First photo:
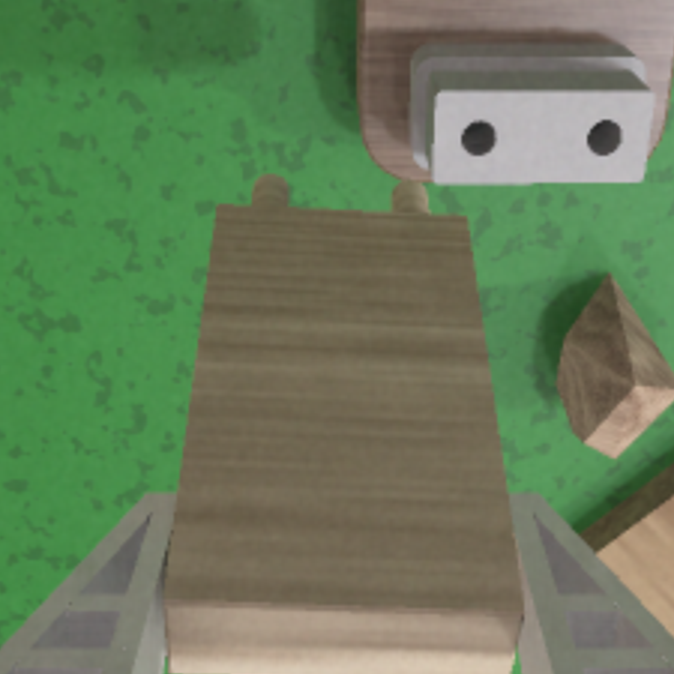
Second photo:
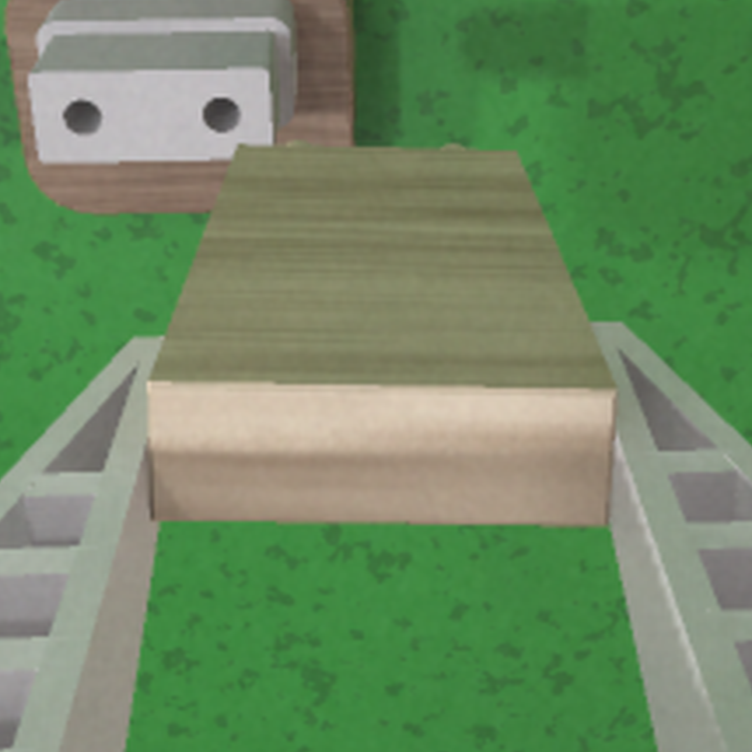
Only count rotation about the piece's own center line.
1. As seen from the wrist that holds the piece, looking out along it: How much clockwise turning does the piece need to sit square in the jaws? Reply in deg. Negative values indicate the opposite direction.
-3
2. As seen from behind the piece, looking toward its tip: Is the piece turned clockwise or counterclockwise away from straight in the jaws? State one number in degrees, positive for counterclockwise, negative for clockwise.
-3
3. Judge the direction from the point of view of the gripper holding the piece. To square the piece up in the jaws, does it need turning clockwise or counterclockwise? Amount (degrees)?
3 degrees counterclockwise
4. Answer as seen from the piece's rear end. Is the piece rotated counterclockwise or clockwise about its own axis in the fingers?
Clockwise
